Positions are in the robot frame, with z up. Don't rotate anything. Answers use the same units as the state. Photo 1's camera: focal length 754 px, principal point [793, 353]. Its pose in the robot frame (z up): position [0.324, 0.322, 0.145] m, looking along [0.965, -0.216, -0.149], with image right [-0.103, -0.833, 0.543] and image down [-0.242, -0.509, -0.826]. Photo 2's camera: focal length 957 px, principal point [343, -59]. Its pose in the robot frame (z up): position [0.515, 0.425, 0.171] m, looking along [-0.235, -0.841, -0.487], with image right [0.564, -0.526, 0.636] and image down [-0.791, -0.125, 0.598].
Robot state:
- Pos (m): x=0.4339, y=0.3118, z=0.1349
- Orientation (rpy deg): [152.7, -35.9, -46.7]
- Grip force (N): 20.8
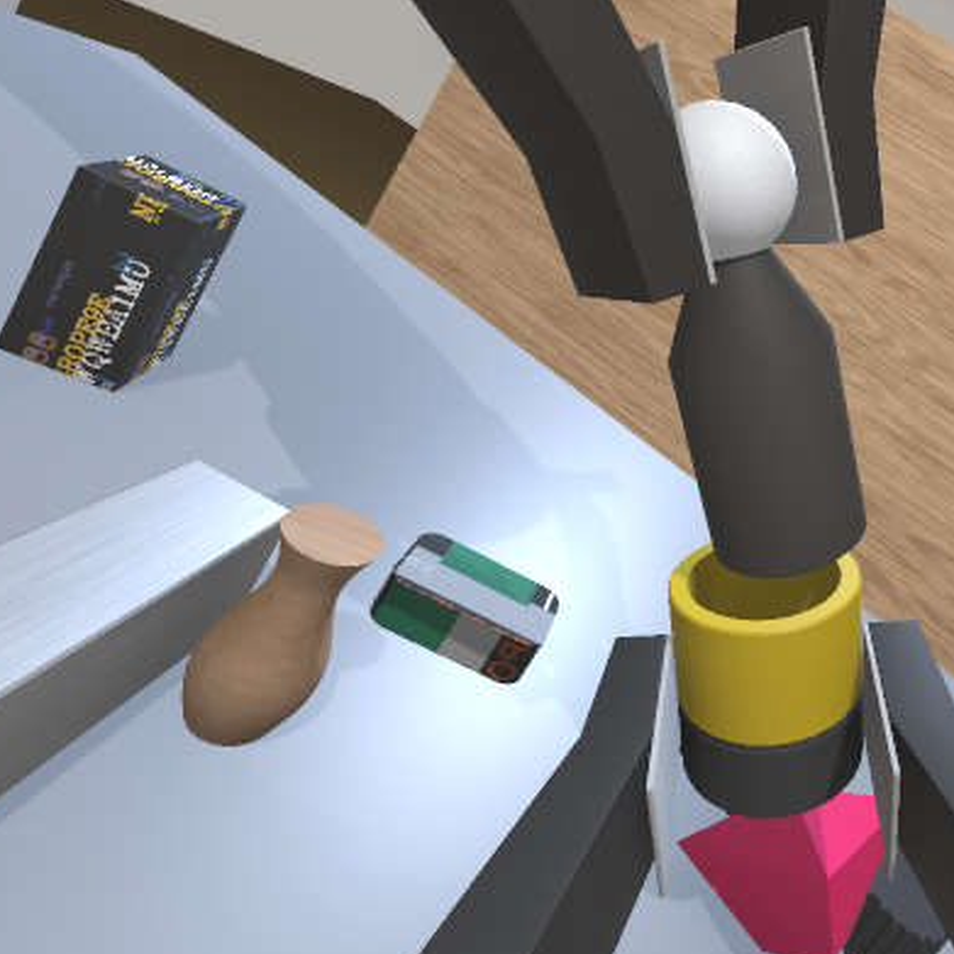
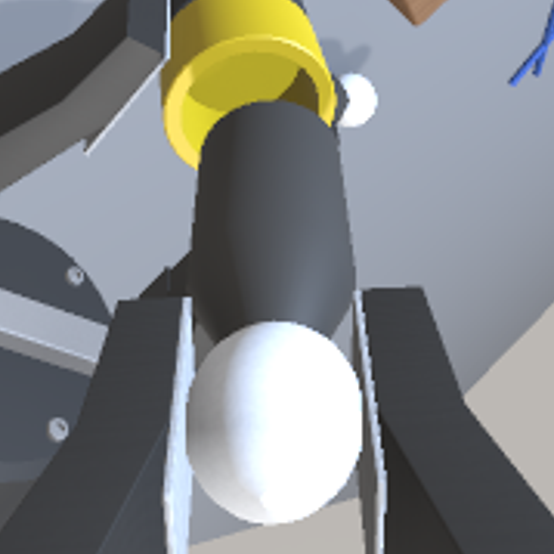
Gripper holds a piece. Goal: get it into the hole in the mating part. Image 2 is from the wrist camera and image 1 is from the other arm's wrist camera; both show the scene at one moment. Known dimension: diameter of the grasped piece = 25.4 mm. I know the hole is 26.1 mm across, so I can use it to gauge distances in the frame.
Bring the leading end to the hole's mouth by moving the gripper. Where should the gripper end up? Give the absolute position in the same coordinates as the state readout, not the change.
x=0.4366, y=0.3105, z=0.1252

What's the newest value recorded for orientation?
[152.7, -35.9, -46.7]
